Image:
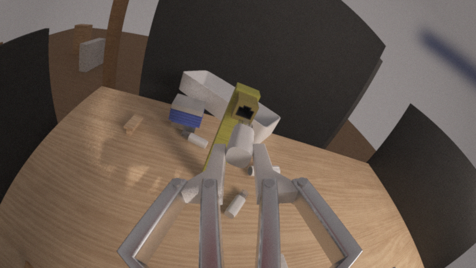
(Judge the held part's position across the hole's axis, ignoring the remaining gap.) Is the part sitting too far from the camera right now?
Yes
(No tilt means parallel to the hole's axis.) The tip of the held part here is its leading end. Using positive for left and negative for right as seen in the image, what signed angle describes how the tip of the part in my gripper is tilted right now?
-4.7°
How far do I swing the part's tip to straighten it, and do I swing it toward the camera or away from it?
10.6°, toward the camera
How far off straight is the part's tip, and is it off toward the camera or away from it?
10.6°, away from the camera
